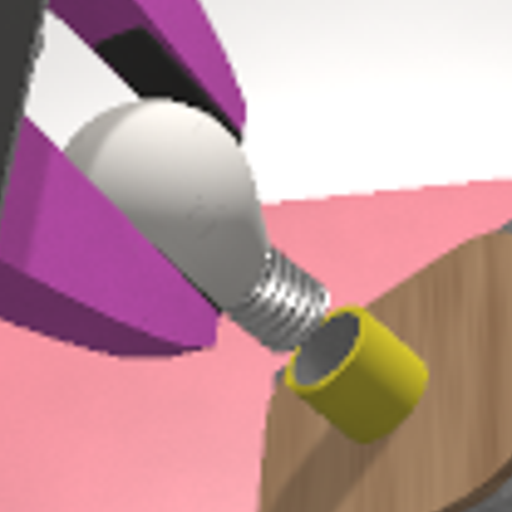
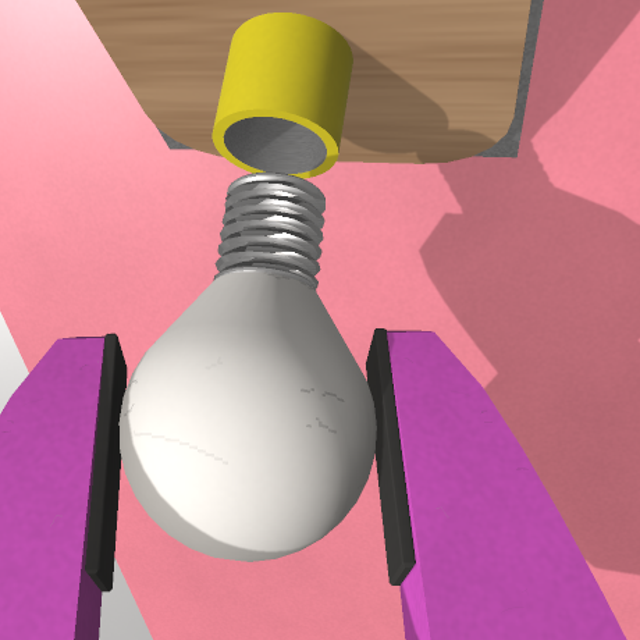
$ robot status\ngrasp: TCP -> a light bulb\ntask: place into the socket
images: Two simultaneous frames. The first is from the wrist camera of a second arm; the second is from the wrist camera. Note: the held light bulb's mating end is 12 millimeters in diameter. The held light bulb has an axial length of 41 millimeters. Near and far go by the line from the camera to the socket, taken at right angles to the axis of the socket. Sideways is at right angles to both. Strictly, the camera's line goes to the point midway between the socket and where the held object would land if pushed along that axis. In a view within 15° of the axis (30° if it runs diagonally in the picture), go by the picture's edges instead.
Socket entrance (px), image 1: (326, 348)
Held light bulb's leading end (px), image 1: (299, 320)
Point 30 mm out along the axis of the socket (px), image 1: (176, 220)
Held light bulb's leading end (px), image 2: (276, 195)
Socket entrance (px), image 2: (275, 147)
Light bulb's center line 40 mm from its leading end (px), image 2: (233, 545)
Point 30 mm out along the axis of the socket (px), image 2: (231, 383)
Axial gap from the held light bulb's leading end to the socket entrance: 7 mm
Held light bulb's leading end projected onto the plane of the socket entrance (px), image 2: (286, 139)
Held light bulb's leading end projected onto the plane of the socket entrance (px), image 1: (335, 350)
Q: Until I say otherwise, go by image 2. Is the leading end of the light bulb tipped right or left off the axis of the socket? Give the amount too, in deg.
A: Left, 3°
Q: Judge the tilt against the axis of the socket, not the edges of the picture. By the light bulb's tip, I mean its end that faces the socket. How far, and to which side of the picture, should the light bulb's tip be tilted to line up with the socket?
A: 3° to the right
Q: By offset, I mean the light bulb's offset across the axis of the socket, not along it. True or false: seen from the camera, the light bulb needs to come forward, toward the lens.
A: False
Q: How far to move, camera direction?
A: 2 mm away from the camera.
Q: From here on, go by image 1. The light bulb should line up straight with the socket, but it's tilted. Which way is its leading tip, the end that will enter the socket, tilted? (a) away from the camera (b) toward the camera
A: a
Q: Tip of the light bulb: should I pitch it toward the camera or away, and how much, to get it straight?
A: Toward, 2°
